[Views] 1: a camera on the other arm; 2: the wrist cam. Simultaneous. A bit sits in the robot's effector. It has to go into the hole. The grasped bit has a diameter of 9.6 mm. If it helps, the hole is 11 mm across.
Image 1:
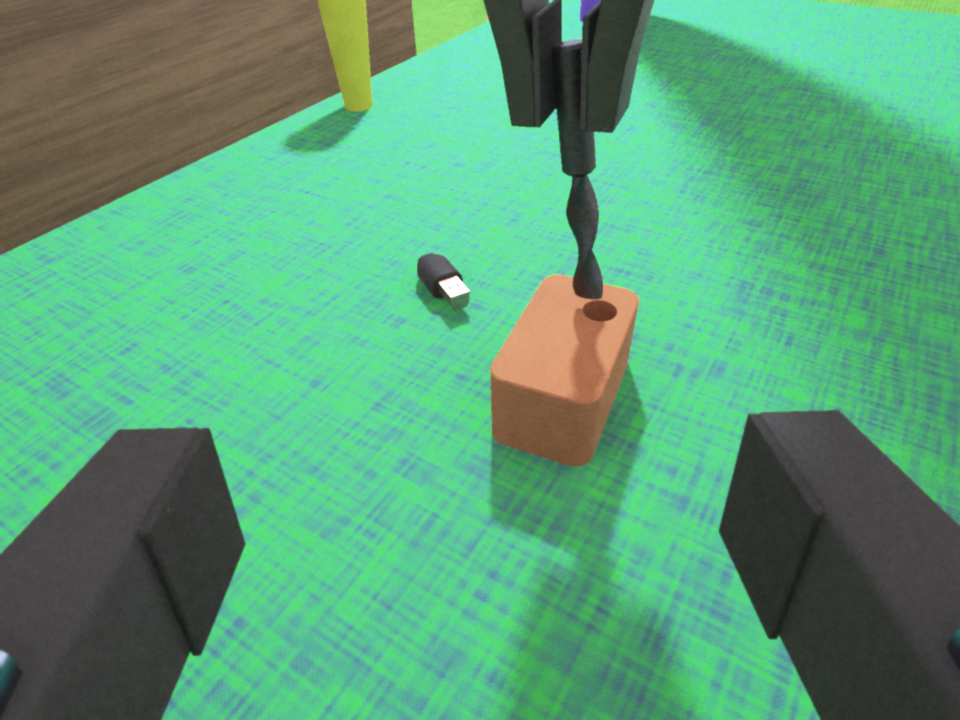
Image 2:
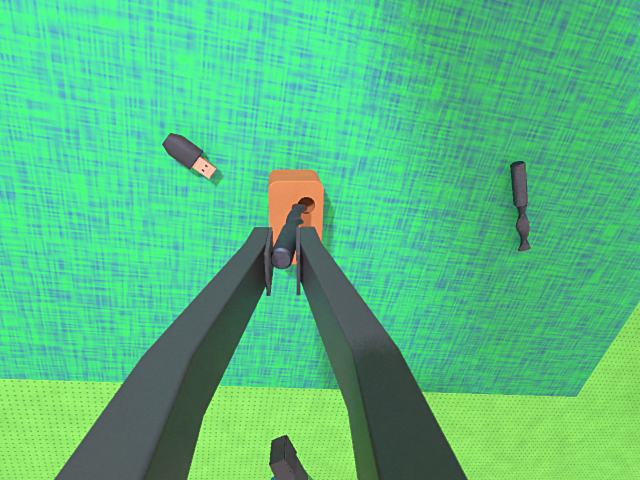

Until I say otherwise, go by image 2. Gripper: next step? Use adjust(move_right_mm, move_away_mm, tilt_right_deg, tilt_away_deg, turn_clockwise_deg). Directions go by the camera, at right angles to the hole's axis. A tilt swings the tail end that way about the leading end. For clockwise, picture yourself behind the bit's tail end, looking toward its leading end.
adjust(4.1, 1.4, 9, 5, 0)
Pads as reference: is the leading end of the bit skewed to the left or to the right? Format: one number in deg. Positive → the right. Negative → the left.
6
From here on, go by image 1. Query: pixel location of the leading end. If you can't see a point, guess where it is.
x=588, y=295
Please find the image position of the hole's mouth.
x=599, y=310
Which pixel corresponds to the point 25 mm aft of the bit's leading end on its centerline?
x=583, y=222
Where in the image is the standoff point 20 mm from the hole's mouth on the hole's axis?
x=606, y=257
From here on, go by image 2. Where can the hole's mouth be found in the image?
x=306, y=205
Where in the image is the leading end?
x=299, y=207
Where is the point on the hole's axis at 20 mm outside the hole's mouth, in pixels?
x=309, y=217
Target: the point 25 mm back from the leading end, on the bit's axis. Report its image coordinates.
x=294, y=221
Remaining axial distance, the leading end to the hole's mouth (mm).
5 mm
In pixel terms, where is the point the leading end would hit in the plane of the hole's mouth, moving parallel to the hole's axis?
x=299, y=204
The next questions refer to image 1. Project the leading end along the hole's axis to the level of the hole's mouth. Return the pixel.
x=587, y=306
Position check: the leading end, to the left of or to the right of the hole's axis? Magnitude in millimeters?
4 mm left
